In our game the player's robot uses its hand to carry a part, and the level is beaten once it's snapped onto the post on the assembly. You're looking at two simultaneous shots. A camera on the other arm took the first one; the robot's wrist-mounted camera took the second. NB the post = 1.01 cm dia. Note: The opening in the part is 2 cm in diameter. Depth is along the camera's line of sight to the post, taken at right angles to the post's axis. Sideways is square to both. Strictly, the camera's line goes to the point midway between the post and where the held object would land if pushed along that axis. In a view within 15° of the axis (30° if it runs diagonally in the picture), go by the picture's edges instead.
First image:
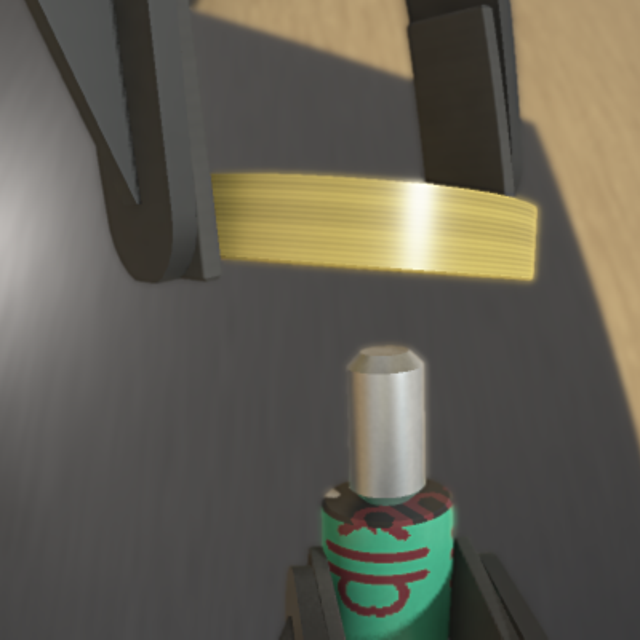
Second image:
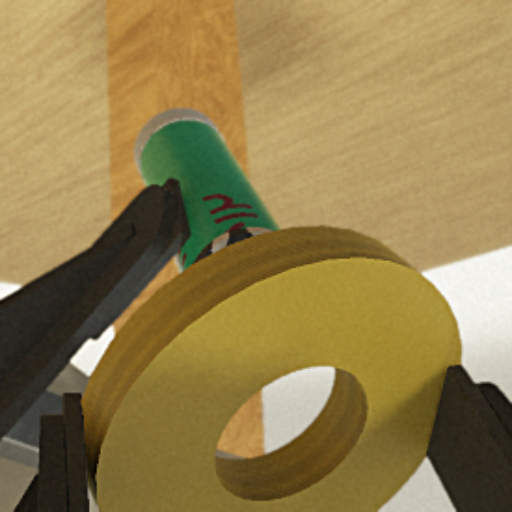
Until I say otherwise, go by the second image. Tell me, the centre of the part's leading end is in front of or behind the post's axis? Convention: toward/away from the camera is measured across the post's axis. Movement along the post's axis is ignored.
In front
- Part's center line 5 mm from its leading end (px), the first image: (340, 227)
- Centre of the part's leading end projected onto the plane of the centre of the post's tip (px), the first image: (341, 357)
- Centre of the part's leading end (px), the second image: (263, 397)
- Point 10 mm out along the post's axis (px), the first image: (381, 272)
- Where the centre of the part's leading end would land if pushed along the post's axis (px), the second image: (241, 347)
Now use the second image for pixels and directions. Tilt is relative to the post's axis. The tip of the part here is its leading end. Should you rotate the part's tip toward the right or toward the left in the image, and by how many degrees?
Toward the right, 9.1°
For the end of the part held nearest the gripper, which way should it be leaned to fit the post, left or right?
left
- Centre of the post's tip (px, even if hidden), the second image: (282, 352)
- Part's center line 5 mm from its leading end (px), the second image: (281, 420)
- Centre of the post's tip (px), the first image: (384, 350)
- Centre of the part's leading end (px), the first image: (337, 268)
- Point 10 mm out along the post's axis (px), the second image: (304, 396)
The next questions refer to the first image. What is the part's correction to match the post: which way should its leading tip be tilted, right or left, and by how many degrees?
Right, 7.3 degrees
